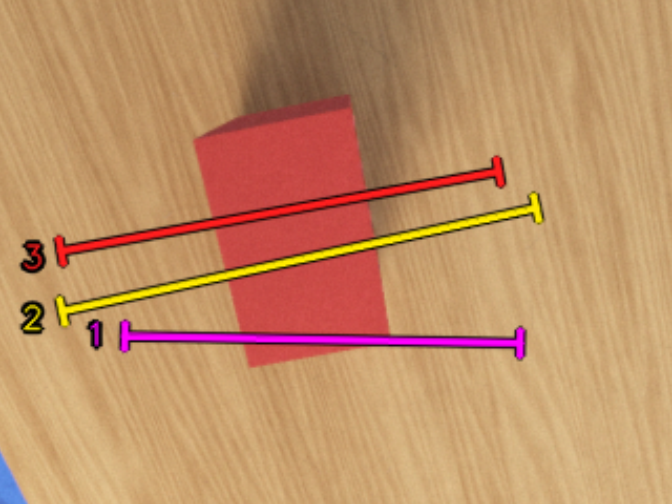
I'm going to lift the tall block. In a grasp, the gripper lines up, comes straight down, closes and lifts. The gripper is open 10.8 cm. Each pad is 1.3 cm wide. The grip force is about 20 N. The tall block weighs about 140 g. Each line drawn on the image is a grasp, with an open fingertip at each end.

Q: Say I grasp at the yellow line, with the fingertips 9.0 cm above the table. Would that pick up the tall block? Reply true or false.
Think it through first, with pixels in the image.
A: Open fingertips: [62, 311] and [536, 208]
Way in: clear.
Between the pads: nothing. They close 0.6 cm short of it.
Answer: false
